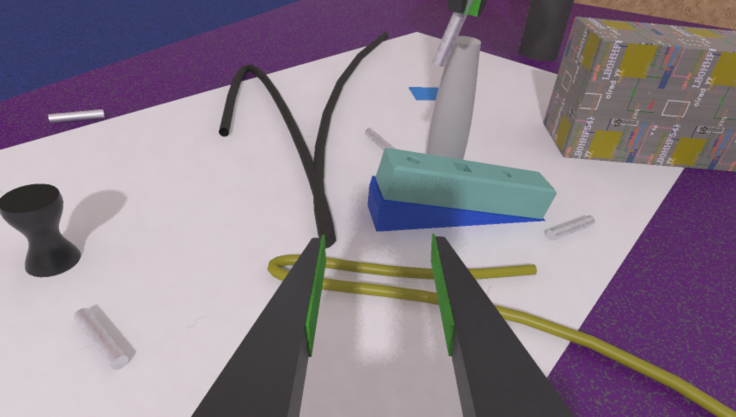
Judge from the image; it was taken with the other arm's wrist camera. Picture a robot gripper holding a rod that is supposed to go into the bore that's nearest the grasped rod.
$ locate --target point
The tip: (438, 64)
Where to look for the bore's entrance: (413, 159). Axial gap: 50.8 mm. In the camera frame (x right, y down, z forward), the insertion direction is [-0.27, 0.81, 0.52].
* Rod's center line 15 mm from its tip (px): (452, 32)
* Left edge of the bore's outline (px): (407, 157)
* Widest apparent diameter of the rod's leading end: 13 px
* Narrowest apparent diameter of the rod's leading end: 3 px
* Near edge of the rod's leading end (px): (437, 65)
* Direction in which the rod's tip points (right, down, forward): [-0.35, 0.81, 0.48]
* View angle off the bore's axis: 65 degrees
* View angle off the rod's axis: 79 degrees
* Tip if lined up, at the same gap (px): (448, 65)
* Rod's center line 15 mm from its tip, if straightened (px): (449, 31)
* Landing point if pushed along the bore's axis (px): (404, 159)

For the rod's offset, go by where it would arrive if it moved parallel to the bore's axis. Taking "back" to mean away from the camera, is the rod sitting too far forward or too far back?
too far forward

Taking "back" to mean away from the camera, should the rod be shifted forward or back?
back

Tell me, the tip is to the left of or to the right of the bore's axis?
Left

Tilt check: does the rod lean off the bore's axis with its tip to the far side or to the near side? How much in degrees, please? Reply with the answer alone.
3 degrees to the near side
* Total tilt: 5 degrees
